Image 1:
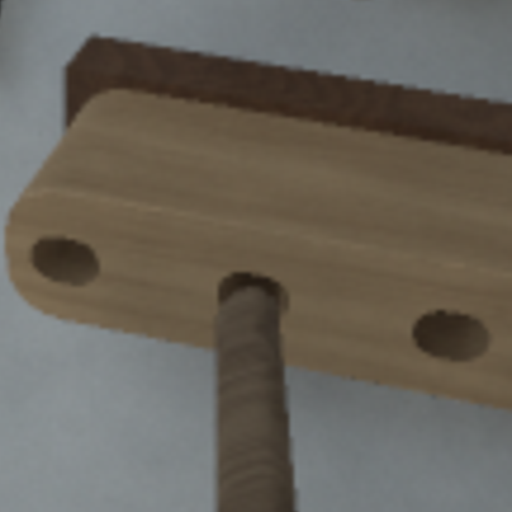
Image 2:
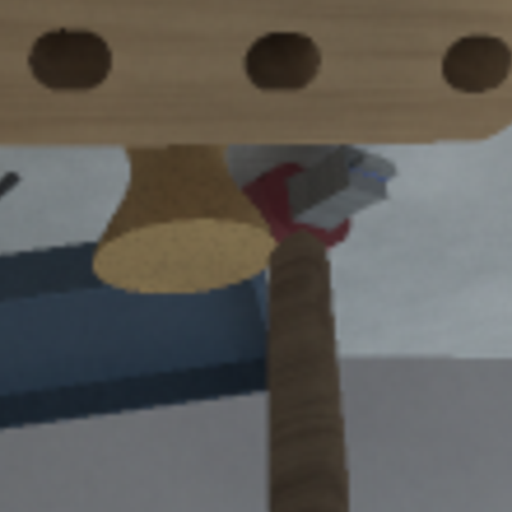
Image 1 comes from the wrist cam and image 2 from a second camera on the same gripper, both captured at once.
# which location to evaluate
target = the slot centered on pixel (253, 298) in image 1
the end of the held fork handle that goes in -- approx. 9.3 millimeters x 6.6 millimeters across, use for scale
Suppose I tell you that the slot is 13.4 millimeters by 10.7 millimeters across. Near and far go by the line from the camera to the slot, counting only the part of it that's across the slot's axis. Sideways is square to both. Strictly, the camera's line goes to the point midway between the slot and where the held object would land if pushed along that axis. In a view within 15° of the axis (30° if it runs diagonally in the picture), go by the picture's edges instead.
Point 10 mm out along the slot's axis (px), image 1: (242, 332)
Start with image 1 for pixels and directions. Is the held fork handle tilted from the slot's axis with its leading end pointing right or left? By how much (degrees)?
11° left
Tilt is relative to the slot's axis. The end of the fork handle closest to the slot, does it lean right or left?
It leans left.
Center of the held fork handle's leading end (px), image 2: (297, 243)
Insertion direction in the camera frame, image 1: [0.21, -0.48, 0.85]
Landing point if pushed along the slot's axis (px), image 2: (262, 171)
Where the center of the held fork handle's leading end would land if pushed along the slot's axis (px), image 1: (276, 206)
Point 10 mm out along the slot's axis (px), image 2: (296, 82)
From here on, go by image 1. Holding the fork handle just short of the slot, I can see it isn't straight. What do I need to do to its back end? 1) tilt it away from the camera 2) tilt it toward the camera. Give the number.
1
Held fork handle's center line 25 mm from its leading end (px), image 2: (302, 348)
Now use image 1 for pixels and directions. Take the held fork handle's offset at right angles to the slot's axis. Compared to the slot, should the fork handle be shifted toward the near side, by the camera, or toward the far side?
Toward the far side, 20.5 mm.
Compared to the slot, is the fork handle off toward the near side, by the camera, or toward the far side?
Toward the near side, 20.5 mm.
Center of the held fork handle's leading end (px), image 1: (246, 299)
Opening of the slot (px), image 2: (282, 62)
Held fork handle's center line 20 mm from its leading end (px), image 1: (250, 380)
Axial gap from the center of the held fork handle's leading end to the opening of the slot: 26.8 mm
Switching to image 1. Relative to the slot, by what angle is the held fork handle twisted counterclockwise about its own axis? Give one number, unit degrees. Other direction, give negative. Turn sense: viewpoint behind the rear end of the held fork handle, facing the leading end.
30
